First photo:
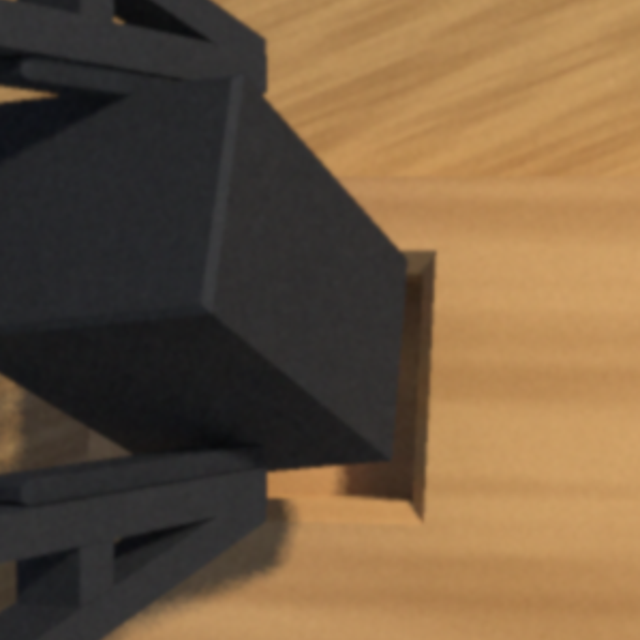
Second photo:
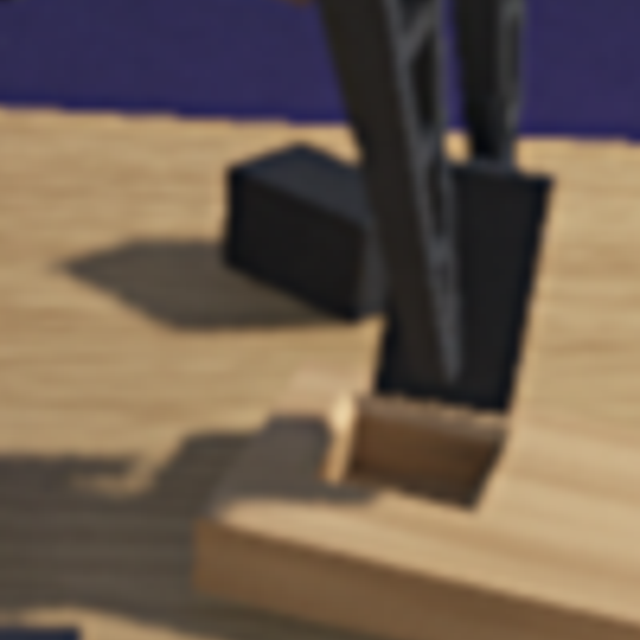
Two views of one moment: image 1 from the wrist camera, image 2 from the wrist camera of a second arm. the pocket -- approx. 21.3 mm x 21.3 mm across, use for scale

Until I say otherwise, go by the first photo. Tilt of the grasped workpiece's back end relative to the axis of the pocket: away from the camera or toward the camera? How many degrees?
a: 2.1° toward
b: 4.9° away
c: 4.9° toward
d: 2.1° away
d
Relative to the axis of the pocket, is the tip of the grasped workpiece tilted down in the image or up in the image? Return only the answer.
Down
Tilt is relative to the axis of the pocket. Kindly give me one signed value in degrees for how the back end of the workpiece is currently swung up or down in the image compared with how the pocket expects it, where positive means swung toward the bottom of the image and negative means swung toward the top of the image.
-19.3°
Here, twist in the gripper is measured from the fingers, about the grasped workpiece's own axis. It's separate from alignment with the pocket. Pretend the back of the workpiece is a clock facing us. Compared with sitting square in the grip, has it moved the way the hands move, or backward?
It has moved backward, 6.3°.
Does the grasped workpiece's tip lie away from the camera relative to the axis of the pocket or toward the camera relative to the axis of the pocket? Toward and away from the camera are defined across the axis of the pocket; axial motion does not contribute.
Toward
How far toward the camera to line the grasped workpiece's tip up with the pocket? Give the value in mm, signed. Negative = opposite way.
-3.9
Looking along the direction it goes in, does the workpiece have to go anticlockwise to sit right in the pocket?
No
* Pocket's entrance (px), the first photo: [300, 384]
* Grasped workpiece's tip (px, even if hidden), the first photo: [297, 369]
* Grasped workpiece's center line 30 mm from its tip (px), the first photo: [110, 213]
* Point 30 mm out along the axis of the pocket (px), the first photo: [110, 371]
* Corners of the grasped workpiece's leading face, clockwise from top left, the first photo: [212, 287], [403, 267], [388, 457], [186, 476]
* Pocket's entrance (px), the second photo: [407, 449]
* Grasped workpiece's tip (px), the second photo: [444, 398]
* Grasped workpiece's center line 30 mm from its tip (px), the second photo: [483, 179]
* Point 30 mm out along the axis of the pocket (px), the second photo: [431, 252]
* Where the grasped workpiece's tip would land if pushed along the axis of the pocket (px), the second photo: [437, 451]
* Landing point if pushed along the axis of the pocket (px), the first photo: [341, 373]
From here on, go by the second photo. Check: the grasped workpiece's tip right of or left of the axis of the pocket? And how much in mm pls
Right, 4.1 mm
